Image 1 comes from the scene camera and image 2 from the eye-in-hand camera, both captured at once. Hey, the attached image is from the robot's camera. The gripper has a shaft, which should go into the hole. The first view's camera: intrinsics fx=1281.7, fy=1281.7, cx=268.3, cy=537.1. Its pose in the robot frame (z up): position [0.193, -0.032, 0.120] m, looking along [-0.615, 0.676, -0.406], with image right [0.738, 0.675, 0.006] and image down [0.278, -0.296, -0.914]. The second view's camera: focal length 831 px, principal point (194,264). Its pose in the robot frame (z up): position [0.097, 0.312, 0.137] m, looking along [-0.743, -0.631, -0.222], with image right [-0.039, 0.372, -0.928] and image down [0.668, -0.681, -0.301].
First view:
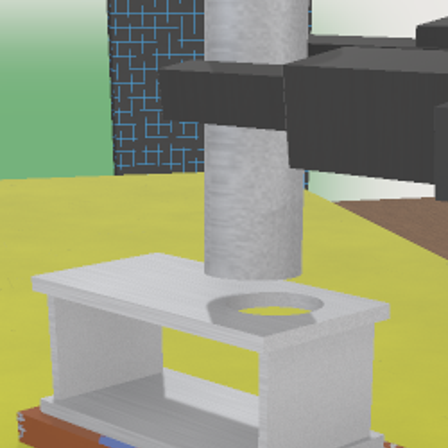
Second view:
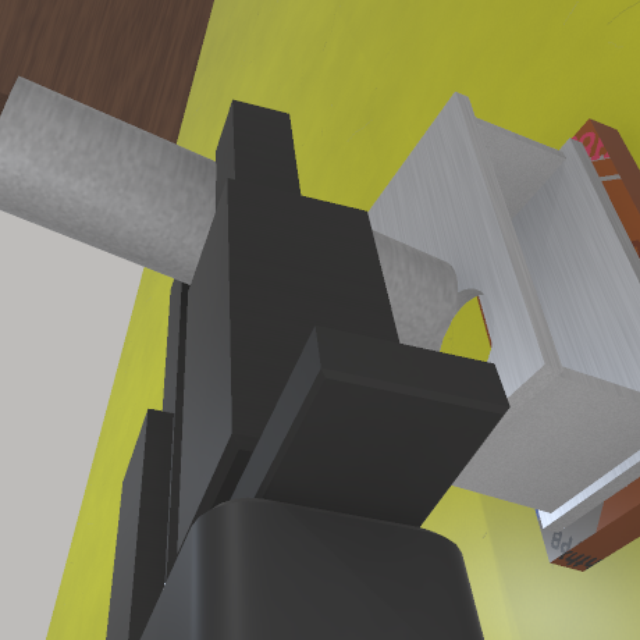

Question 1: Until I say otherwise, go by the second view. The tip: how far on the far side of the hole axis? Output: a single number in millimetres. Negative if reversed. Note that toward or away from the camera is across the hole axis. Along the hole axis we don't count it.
5.9
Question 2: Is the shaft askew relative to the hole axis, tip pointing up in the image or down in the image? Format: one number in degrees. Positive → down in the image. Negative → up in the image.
4
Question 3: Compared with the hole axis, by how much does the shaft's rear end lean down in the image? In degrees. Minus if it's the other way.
-4
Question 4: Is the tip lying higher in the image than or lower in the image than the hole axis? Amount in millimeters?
Higher, 4.1 mm
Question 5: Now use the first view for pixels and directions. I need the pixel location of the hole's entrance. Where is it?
(274,303)
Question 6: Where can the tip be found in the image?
(252,272)
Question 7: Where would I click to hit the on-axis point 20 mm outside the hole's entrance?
(275,224)
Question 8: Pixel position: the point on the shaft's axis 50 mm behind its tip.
(255,66)
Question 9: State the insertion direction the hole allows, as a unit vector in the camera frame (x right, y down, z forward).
[-0.01, 0.91, 0.41]
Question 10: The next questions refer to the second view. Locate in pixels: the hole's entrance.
(456,345)
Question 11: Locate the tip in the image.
(421,314)
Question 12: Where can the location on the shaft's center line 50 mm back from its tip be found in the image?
(215,228)
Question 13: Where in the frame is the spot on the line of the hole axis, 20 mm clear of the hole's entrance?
(373,318)
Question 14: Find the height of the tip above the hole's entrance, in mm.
6.8 mm
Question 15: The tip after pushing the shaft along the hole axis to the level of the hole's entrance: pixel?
(448,323)
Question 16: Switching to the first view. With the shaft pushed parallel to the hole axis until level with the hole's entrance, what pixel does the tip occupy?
(252,299)
